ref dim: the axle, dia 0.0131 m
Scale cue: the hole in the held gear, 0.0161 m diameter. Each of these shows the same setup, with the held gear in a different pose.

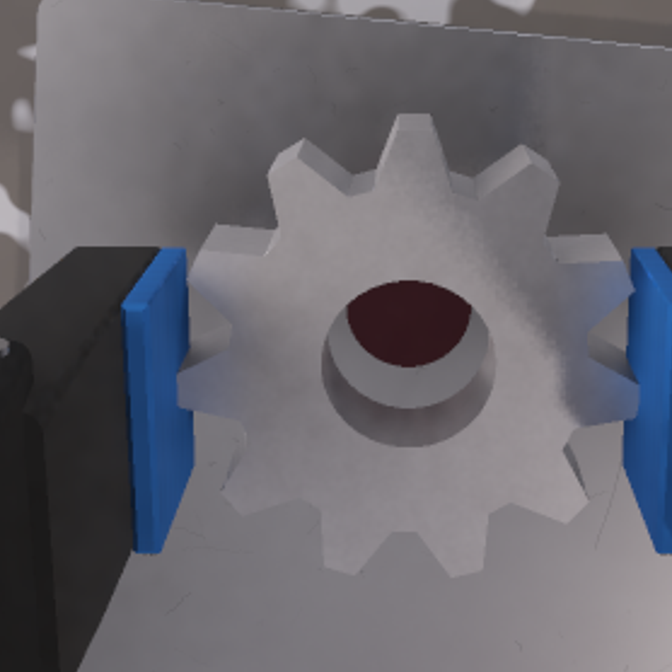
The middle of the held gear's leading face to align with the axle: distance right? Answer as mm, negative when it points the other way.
0

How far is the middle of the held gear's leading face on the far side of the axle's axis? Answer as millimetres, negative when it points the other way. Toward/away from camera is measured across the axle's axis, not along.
0

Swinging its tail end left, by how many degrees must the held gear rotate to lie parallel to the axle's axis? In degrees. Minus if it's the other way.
0.0

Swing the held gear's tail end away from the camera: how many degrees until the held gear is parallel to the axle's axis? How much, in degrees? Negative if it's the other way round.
0.0
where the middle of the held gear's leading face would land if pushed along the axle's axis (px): (408, 307)

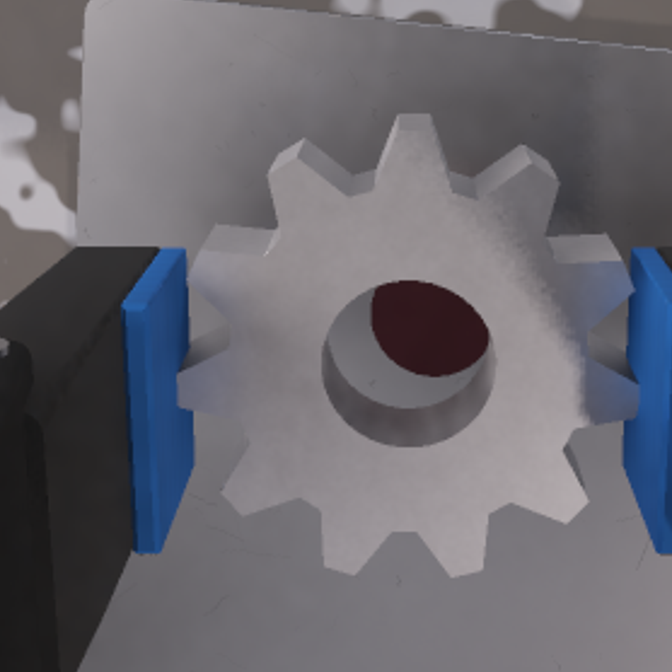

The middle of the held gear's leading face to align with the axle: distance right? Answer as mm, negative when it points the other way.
2

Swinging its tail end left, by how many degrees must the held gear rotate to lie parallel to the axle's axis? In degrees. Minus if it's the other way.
5.9
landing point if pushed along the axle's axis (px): (415, 314)

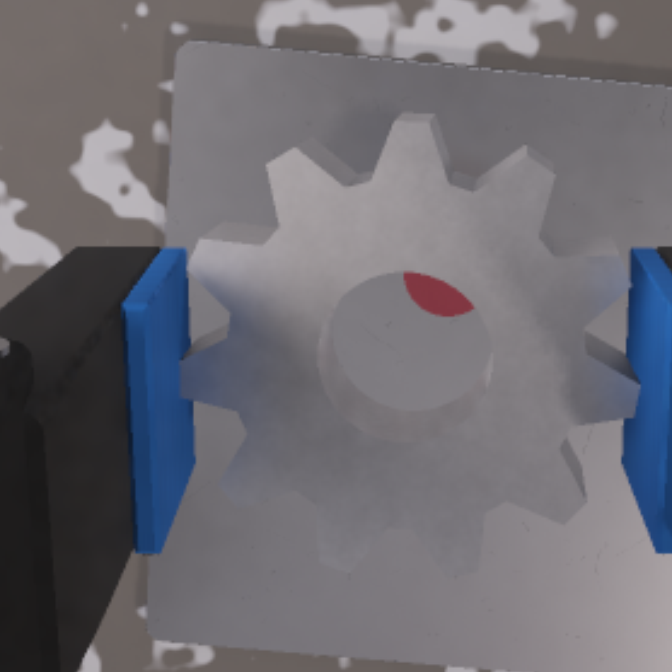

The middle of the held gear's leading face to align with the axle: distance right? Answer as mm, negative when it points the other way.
5

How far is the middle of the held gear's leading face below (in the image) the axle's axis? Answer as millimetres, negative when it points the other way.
-13

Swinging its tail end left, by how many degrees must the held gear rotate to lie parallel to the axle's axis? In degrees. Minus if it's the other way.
-4.0

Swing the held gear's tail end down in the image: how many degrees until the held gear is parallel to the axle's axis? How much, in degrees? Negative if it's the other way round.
5.1
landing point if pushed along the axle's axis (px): (411, 189)

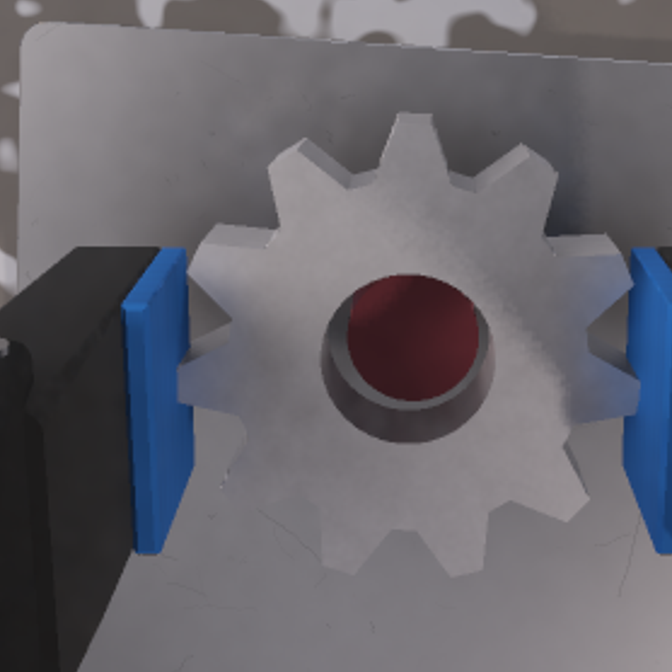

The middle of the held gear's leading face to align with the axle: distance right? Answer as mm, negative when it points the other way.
0

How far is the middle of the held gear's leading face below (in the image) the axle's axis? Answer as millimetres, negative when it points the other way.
-1

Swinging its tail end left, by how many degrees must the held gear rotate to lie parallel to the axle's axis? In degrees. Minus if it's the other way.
-0.4

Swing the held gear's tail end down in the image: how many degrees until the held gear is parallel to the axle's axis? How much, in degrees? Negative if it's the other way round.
-0.4
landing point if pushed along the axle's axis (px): (408, 331)

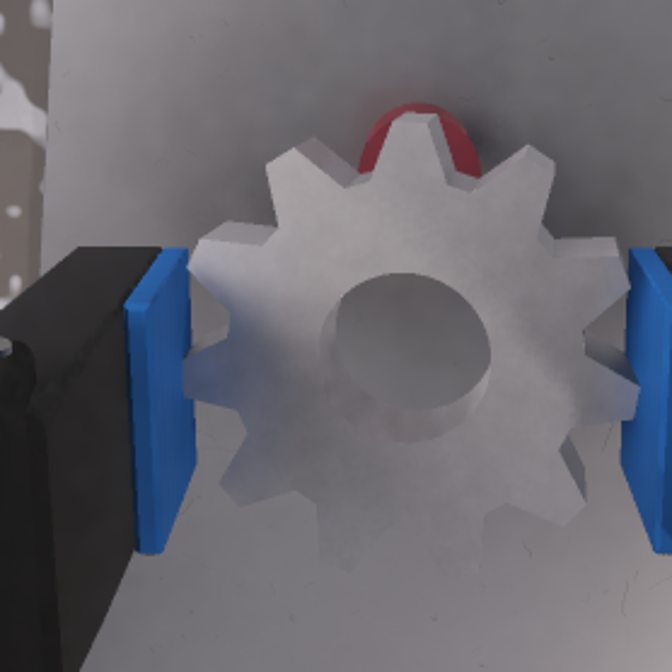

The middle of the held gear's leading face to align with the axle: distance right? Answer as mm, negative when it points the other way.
0

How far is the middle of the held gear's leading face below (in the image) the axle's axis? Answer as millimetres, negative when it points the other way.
14

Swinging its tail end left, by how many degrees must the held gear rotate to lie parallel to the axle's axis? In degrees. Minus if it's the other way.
-5.9

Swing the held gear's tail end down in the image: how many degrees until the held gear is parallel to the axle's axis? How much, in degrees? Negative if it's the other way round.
-0.2
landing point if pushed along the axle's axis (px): (415, 304)

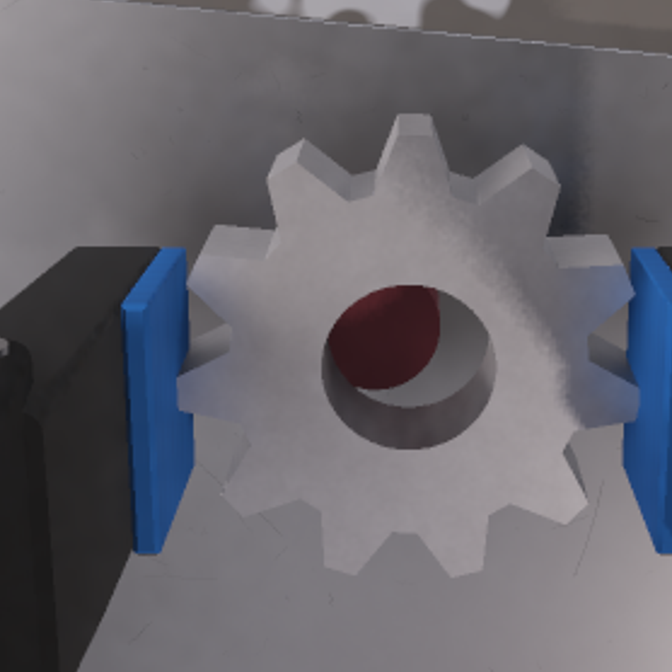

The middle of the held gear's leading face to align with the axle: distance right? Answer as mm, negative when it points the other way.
-3

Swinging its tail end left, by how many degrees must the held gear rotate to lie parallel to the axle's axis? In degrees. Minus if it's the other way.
0.1

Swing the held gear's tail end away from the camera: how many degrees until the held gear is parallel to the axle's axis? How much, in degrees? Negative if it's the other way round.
-1.8
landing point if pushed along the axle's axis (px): (408, 328)

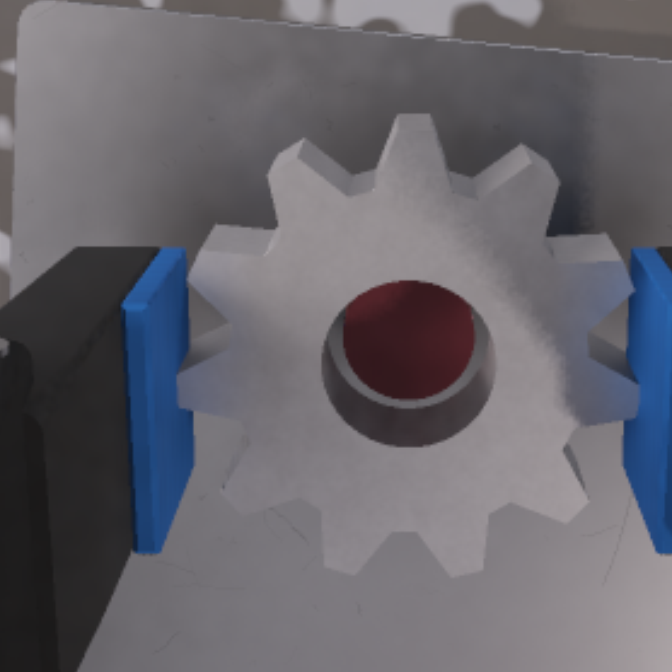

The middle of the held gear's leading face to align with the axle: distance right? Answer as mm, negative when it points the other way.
0

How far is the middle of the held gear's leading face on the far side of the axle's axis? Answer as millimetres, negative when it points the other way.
-1

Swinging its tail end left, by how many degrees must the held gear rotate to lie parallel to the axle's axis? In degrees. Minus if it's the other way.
0.1

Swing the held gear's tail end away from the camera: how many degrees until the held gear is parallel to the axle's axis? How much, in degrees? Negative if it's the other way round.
0.0
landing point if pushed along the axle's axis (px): (408, 330)

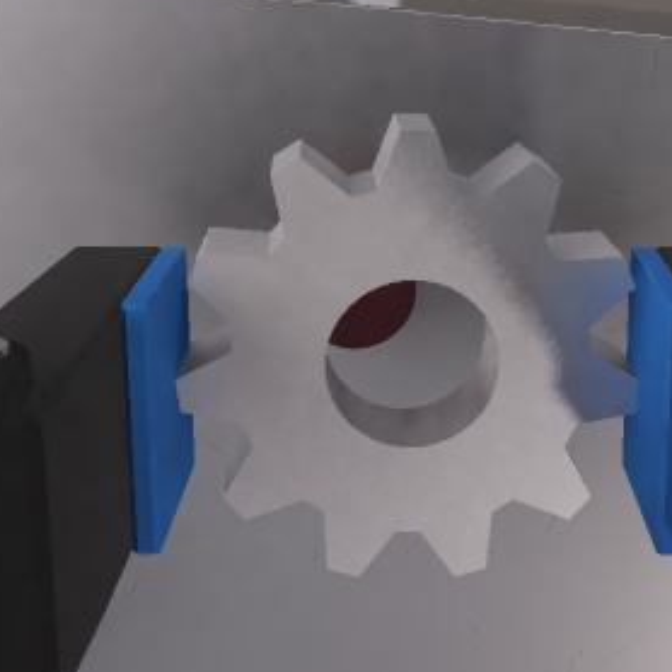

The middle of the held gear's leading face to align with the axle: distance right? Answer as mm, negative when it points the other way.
-5

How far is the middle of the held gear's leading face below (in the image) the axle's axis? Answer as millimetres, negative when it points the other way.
2

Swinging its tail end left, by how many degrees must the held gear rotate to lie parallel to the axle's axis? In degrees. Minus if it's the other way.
3.8

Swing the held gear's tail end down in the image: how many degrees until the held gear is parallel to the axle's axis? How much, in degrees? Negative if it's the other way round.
0.2
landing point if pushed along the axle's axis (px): (404, 305)
